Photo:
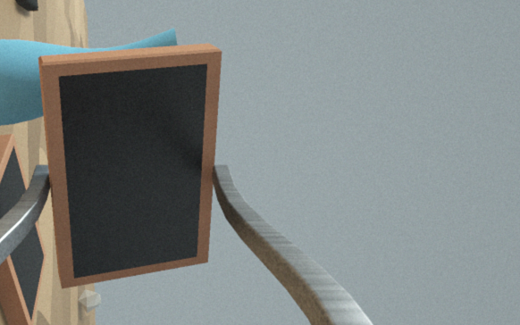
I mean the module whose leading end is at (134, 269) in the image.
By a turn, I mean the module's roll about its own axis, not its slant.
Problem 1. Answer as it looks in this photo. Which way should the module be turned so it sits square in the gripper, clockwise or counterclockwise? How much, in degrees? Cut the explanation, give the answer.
clockwise, 15 degrees
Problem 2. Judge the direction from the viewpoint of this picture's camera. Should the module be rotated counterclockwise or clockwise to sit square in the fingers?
clockwise
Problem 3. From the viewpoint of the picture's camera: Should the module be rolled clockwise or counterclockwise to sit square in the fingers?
clockwise
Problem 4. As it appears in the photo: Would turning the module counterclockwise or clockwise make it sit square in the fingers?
clockwise
